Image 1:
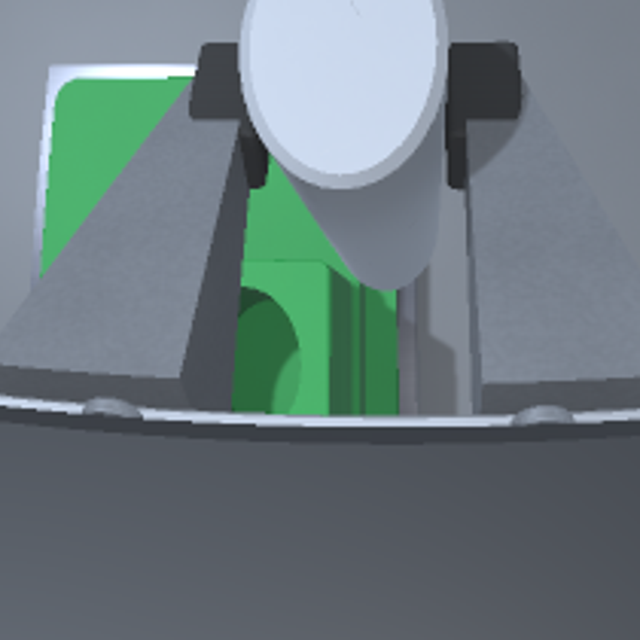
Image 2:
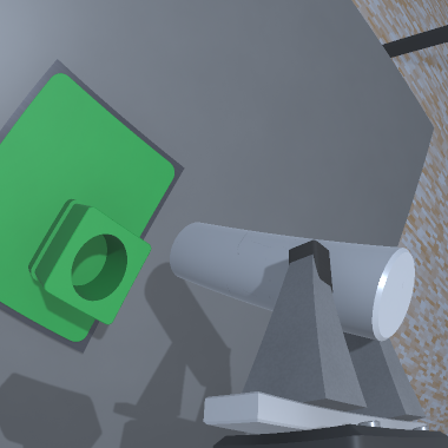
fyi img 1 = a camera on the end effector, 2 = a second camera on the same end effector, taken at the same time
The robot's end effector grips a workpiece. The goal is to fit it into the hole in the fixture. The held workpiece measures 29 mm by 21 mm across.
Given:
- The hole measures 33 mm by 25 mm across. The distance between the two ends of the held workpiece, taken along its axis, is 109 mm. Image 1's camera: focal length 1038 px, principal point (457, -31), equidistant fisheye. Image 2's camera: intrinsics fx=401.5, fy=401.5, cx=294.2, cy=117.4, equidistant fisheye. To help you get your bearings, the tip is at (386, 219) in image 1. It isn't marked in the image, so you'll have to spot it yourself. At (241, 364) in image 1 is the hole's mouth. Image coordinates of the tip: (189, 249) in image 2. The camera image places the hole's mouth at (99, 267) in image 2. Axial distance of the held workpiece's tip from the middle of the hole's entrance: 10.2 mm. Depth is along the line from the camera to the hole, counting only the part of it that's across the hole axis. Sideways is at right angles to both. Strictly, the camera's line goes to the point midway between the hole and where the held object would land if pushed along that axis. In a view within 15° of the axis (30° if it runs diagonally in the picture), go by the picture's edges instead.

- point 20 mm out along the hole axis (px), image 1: (217, 361)
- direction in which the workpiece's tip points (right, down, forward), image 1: [-0.03, 0.39, 0.92]
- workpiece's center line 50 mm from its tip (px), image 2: (259, 268)
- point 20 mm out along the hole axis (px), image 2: (113, 276)
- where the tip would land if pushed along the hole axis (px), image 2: (180, 247)
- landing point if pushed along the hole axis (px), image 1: (391, 227)

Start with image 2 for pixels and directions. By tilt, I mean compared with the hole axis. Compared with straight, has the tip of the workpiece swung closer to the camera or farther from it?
closer

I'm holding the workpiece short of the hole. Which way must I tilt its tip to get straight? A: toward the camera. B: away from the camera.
B

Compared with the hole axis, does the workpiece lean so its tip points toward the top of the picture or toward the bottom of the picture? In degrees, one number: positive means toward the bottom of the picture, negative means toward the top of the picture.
-0.6

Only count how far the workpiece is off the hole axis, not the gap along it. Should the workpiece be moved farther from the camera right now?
No

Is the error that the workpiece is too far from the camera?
Yes
